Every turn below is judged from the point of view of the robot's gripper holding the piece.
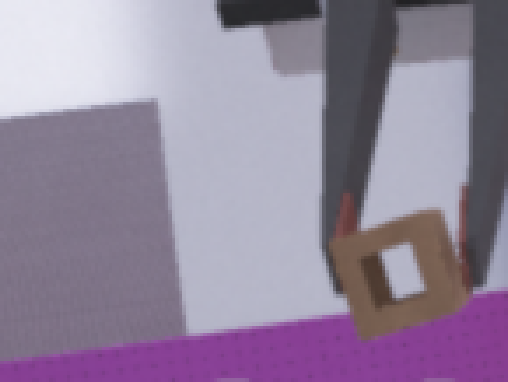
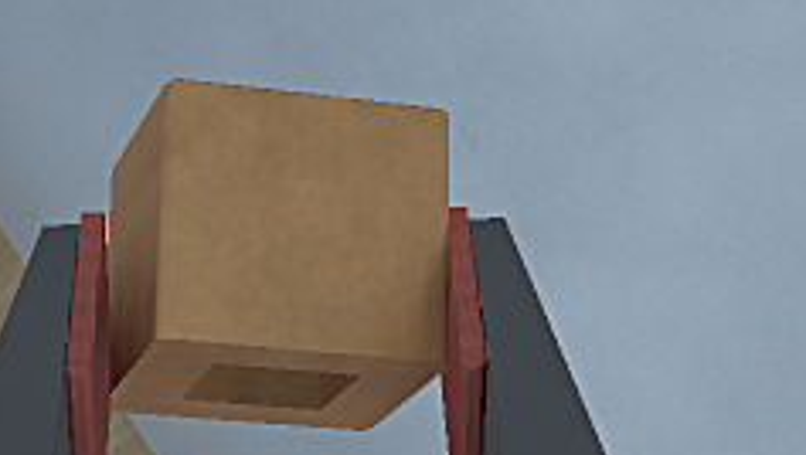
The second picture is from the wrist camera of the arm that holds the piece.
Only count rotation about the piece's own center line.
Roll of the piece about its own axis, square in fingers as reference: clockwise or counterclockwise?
clockwise
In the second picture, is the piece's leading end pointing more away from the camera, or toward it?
away
